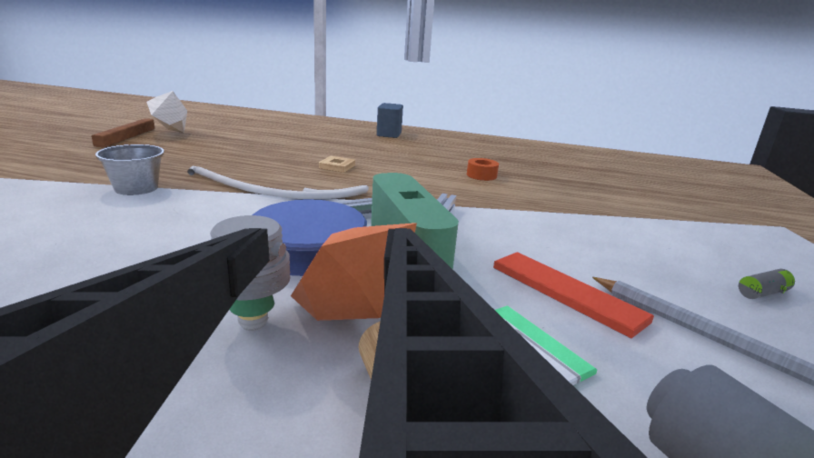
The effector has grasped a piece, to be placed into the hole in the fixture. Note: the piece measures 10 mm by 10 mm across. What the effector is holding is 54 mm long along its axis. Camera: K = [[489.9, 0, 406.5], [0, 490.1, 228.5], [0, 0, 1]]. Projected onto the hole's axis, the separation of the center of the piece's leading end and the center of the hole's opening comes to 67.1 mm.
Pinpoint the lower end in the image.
[416, 61]

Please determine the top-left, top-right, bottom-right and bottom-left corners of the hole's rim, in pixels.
[398, 191], [417, 190], [425, 198], [405, 199]

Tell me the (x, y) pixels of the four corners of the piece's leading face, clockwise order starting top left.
[404, 59], [422, 60], [429, 62], [410, 61]

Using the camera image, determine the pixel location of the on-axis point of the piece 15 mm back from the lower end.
[418, 28]

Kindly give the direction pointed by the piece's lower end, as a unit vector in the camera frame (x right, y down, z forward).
[-0.07, 0.91, 0.40]

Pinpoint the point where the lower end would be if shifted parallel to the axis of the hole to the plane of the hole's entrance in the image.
[407, 189]

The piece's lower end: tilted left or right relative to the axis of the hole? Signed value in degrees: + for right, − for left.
0

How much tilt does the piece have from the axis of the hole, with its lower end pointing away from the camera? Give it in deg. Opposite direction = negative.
0

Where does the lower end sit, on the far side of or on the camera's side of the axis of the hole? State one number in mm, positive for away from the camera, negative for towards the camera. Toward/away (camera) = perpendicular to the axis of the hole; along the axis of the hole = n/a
9.1

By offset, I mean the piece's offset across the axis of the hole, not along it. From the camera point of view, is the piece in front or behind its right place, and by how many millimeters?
Behind, 9.1 mm

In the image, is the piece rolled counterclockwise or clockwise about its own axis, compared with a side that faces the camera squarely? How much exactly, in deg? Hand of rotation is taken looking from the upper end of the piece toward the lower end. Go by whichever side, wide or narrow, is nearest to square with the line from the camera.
19° counterclockwise

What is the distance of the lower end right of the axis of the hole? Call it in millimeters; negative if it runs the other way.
-2.4

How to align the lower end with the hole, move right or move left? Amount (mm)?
2.4 mm right

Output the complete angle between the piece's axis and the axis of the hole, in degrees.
0
